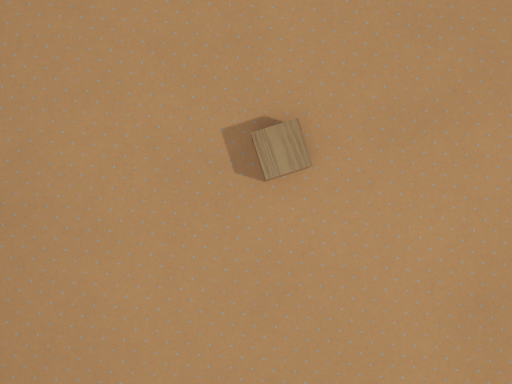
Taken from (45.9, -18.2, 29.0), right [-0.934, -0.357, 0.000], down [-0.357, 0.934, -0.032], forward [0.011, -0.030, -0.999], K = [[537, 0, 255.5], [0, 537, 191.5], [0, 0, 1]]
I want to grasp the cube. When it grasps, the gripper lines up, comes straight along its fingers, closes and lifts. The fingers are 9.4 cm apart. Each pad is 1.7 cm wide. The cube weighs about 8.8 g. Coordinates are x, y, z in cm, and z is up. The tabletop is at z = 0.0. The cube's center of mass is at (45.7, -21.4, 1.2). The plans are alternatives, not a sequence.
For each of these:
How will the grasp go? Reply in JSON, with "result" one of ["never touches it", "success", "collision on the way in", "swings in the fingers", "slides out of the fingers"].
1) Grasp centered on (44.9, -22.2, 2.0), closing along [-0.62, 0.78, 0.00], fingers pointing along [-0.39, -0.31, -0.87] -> {"result": "success"}
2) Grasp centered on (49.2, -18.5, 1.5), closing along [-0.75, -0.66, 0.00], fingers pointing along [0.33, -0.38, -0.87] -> {"result": "collision on the way in"}
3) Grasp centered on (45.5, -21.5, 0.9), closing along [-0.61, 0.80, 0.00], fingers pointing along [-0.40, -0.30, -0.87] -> {"result": "success"}
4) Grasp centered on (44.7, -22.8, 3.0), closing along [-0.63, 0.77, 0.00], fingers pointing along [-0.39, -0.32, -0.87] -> {"result": "never touches it"}
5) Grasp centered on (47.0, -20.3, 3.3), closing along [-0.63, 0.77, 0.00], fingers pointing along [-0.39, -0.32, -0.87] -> {"result": "never touches it"}
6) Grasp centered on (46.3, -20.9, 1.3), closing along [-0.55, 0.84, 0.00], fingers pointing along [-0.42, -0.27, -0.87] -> {"result": "success"}
